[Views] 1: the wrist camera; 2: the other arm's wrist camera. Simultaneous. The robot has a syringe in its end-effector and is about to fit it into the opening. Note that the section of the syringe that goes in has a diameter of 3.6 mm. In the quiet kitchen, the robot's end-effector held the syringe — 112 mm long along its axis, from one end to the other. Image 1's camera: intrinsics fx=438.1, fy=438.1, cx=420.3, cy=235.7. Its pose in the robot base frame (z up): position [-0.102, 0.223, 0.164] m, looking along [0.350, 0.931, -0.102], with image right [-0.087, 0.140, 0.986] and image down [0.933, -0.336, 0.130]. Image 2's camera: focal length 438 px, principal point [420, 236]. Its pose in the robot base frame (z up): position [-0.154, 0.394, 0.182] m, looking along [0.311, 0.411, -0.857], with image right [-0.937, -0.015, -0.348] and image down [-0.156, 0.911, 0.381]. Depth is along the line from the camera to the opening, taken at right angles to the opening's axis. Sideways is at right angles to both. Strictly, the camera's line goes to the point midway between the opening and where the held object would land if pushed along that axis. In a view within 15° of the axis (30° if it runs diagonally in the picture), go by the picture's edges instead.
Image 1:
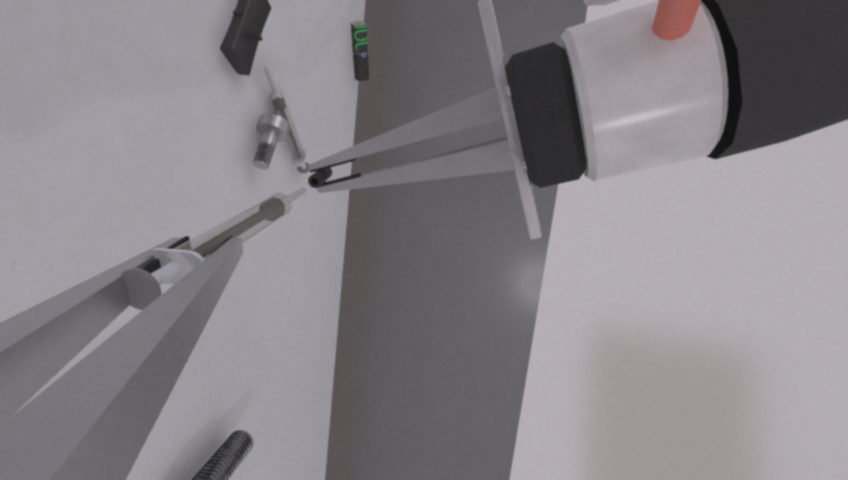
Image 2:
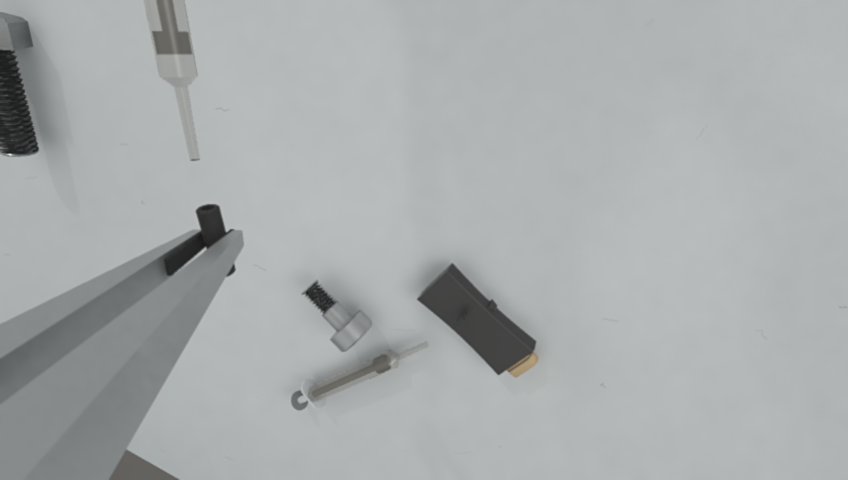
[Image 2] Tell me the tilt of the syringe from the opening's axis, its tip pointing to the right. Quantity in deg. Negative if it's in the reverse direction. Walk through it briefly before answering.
Tip at [194, 159]
30 mm back along its center line: [175, 57]
If it were straight, that would be at [167, 58]
The difference has a component of 8.4 px to the right
At about 3.89 px/mm, that's 8.4 / 3.89 = 2.2 mm
Its tail end leans asin(2.2 / 30) = 4° that way, so its tip points to the left
=> -4

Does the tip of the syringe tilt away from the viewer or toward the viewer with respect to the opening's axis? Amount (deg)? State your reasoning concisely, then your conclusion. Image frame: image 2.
If it were straight, the syringe would be seen about 74° from end-on
It's seen about 78° from end-on
Its tail end leans 78 - 74 = 4° away from the viewer, so its tip points toward the viewer
=> Toward, 4 deg
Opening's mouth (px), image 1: [314, 181]
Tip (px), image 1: [303, 190]
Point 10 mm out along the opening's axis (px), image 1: [308, 186]
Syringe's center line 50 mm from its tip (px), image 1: [253, 220]
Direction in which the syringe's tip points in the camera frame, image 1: [0.16, -0.34, 0.93]
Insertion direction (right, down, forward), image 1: [0.06, -0.35, 0.94]
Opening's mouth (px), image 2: [207, 208]
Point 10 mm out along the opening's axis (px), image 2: [199, 179]
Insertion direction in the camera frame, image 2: [0.01, 0.88, 0.48]
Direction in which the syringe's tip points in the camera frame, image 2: [-0.01, 0.92, 0.39]
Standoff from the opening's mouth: 16.4 mm
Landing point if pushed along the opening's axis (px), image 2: [207, 206]
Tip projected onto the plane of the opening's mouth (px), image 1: [312, 182]
